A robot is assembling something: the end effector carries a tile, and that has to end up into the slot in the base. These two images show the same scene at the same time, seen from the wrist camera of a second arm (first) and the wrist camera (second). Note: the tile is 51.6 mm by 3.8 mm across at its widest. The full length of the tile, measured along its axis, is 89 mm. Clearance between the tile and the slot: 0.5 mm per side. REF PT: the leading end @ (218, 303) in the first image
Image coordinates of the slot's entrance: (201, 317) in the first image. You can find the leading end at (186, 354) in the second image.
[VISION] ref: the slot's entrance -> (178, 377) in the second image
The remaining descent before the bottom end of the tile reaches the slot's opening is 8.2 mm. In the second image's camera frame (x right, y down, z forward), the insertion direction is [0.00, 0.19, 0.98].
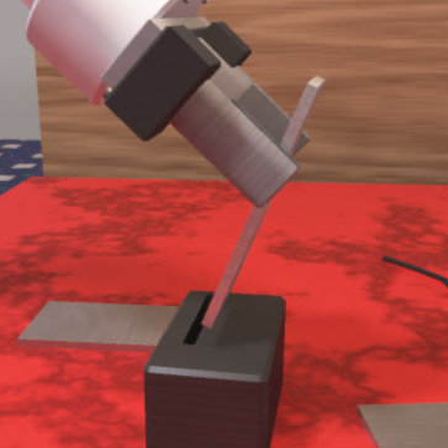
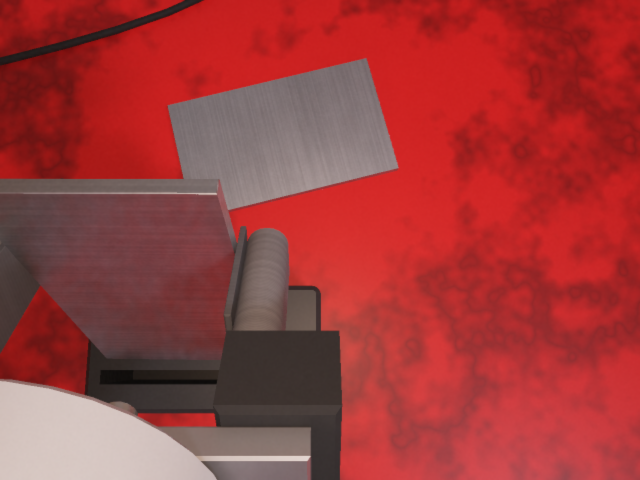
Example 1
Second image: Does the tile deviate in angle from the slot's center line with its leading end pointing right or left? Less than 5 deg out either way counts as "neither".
neither

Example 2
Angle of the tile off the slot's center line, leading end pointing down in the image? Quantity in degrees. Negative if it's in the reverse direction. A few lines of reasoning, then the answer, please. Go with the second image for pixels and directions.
Leading end at (186, 354)
50 mm back along its center line: (143, 280)
If it were straight, that would be at (140, 355)
The difference has a component of 76.1 px up in the image
At about 4.09 px/mm, that's 76.1 / 4.09 = 18.6 mm
Its rear end leans asin(18.6 / 50) = 22° that way, so its leading end points down in the image
So: +22

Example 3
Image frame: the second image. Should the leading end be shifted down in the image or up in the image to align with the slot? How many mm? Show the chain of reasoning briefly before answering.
Leading end at (186, 354), slot at (178, 377)
Gap along the axis ≈ 8.2 mm
Pushed straight in, it lands at (192, 354)
Its miss has a component of 22.8 px up in the image
Scale that way ≈ 3.04 px/mm
Offset = 22.8 / 3.04 = 7.5 mm
So: 7.5 mm down

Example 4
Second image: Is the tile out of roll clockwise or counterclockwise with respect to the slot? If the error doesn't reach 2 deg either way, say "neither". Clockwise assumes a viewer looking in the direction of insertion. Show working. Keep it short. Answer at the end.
Across its leading end, its midline runs from (108, 353) to (266, 355)
Matched to the slot, that would run from (108, 354) to (266, 354)
So it's rolled about 1° clockwise
So: neither

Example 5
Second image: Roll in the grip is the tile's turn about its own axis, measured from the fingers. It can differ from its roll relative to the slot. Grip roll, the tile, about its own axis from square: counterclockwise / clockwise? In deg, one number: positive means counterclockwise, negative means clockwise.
-1
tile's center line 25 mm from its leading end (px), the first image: (244, 246)
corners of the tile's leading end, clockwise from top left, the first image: (225, 281), (233, 285), (210, 328), (201, 324)
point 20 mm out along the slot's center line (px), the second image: (162, 379)
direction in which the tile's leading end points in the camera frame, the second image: [0.03, 0.54, 0.84]
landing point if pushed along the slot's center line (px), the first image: (218, 323)

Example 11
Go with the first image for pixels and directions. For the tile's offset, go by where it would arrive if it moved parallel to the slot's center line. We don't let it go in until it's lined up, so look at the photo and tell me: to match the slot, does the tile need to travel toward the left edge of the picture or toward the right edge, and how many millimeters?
Toward the left edge, 6.6 mm
